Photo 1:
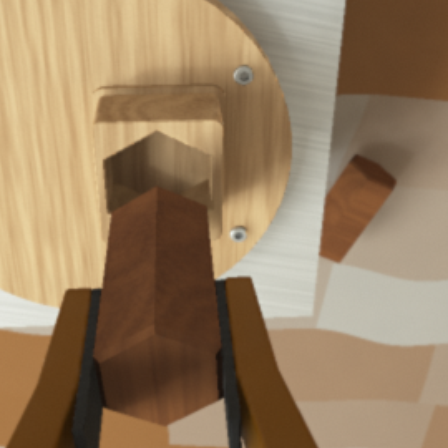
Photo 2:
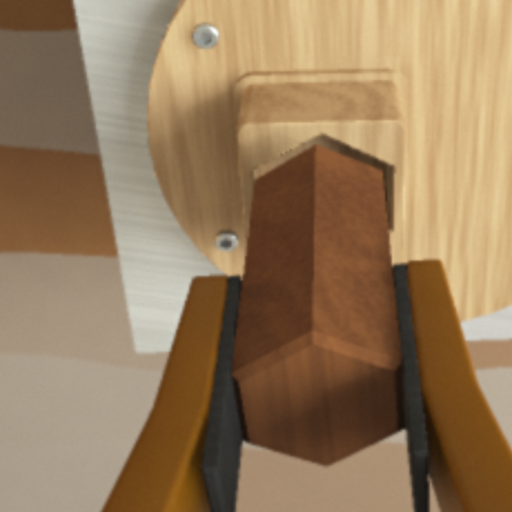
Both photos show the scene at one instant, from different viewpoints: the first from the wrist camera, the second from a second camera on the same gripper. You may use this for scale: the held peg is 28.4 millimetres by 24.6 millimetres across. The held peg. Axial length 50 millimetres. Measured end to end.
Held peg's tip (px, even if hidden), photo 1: x=161, y=228
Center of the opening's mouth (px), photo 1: x=159, y=185
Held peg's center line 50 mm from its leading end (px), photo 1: x=160, y=381
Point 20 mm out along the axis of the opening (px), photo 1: x=159, y=229
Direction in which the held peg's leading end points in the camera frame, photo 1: [-0.05, -0.46, 0.88]
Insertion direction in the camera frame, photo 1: [-0.05, -0.46, 0.88]
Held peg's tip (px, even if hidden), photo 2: x=321, y=201
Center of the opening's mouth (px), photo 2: x=323, y=201
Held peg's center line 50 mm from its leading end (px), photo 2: x=320, y=407
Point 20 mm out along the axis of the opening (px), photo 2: x=323, y=264
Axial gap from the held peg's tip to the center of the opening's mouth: 9.8 mm
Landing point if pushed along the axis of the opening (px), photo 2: x=321, y=172
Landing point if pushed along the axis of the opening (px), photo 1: x=161, y=207
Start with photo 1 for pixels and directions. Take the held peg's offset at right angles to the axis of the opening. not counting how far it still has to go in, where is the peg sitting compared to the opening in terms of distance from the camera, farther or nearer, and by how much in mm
farther, 7.3 mm
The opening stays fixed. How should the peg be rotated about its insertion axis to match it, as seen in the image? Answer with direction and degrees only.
clockwise 3 degrees
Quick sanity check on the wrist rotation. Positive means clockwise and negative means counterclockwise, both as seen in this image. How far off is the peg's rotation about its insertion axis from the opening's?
-3°
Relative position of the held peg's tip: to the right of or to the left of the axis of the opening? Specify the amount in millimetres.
Right, 0.5 mm
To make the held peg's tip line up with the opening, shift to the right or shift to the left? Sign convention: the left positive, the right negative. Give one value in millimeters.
0.5
